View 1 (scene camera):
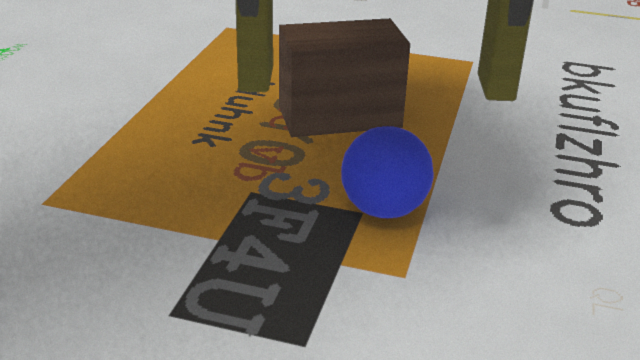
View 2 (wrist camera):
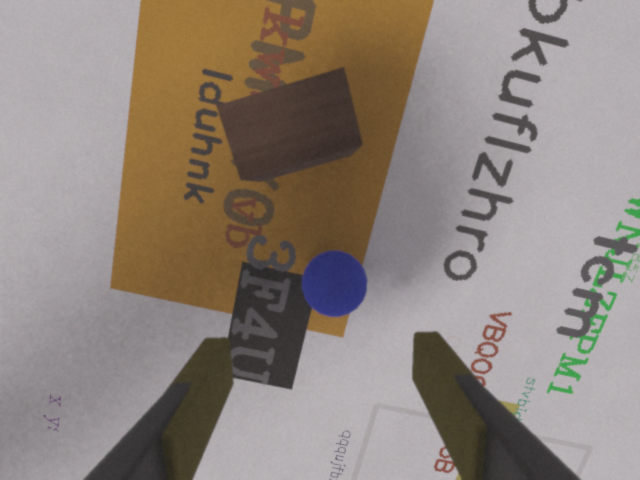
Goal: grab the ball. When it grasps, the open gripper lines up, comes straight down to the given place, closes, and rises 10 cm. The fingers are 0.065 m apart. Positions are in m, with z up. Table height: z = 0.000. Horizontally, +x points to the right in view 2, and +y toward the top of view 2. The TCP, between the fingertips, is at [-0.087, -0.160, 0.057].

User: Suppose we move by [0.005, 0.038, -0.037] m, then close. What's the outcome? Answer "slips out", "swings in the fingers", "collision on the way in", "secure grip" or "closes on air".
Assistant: slips out

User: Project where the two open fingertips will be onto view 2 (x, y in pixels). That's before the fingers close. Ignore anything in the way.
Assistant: [262, 239] and [401, 235]

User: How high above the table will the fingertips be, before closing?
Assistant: 0.020 m

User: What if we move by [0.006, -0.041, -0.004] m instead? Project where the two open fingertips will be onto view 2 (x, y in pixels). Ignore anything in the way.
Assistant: [255, 448] and [417, 443]

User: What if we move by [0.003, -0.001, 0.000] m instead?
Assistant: [241, 363] and [421, 358]

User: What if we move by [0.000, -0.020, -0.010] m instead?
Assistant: [242, 391] and [401, 387]

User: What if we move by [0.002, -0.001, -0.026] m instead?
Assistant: [252, 327] and [396, 323]
